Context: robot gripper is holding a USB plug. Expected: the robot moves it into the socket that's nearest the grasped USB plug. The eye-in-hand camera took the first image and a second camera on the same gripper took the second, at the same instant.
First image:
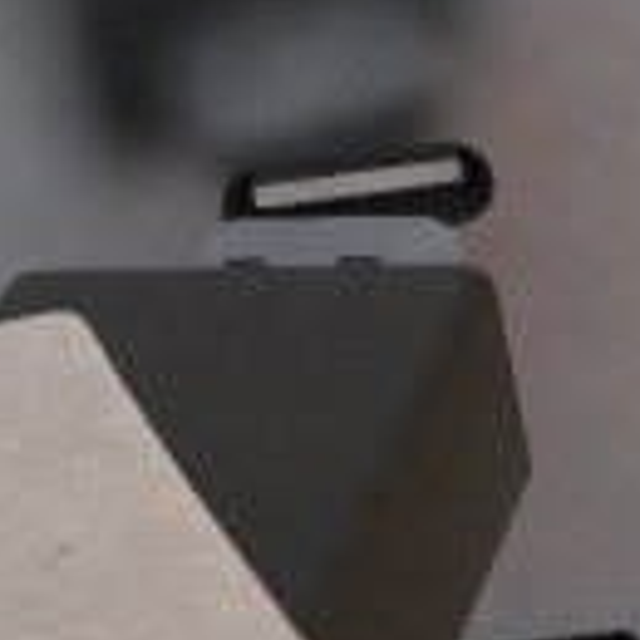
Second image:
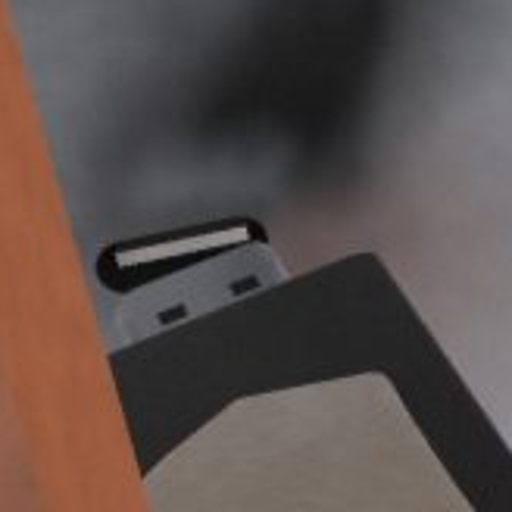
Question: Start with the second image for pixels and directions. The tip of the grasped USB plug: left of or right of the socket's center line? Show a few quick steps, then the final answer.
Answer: Leading end at (195, 284), socket at (182, 255)
Gap along the axis ≈ 3.0 mm
Pushed straight in, it lands at (195, 252)
Its miss has a component of 13.0 px right
Scale that way ≈ 20.1 px/mm
Offset = 13.0 / 20.1 = 0.6 mm
Answer: Right

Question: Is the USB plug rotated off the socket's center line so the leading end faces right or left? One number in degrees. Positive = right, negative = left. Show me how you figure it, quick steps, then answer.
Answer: Leading end at (195, 284)
10 mm back along its center line: (257, 401)
If it were straight, that would be at (194, 404)
The difference has a component of 63.0 px right
At about 22.34 px/mm, that's 63.0 / 22.34 = 2.8 mm
Its back end leans asin(2.8 / 10) = 16° that way, so its leading end points left
Answer: -16

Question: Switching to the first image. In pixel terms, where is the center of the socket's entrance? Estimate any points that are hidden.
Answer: (357, 196)

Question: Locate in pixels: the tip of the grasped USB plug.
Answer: (337, 251)

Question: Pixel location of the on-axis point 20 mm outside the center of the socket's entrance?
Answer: (362, 595)

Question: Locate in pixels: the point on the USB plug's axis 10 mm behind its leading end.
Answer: (239, 423)

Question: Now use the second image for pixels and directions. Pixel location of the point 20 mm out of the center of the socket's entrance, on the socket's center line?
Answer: (178, 505)

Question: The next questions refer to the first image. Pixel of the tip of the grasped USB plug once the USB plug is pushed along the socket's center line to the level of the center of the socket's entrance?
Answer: (336, 199)
